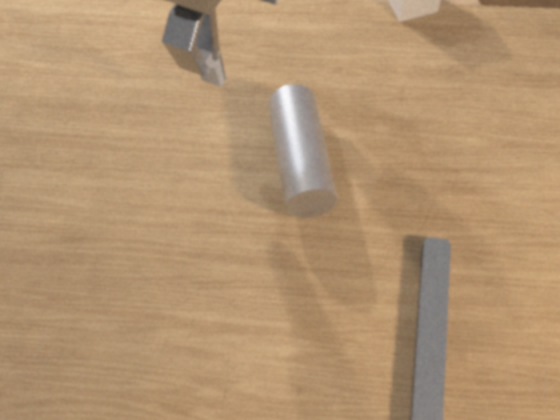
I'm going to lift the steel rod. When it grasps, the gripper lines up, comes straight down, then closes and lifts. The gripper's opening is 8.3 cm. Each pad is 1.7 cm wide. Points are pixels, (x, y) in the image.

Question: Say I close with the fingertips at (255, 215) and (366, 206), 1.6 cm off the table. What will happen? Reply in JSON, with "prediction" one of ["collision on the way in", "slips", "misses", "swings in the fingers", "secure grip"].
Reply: {"prediction": "swings in the fingers"}
